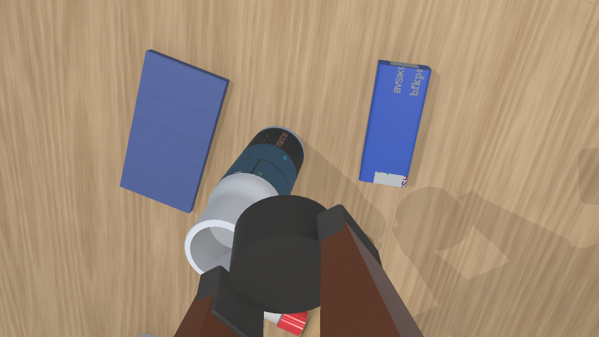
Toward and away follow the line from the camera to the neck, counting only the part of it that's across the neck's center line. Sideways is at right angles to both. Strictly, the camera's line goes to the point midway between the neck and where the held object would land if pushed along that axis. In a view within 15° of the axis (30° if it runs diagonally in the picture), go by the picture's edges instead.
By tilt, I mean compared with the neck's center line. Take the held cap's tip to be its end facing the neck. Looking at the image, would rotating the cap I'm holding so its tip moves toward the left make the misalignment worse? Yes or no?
Yes

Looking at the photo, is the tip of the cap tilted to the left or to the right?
To the left.

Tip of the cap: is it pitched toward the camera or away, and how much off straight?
Toward, 7°

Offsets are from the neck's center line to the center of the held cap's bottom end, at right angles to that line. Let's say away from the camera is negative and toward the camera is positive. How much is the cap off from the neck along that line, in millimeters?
+25 mm

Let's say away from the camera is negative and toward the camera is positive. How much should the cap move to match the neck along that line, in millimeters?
-25 mm

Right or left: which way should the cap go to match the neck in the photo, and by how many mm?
Left, 16 mm

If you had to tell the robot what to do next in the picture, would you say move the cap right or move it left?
I'd say move it left.
